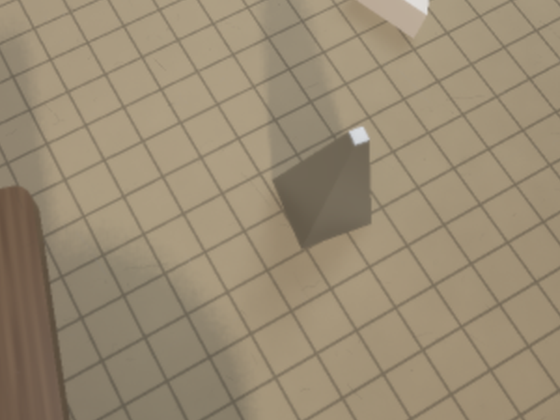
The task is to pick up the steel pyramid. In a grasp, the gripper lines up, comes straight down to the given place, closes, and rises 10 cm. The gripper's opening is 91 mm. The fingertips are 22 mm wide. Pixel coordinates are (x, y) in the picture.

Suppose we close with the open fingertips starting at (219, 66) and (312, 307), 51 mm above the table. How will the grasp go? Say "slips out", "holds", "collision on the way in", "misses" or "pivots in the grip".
misses
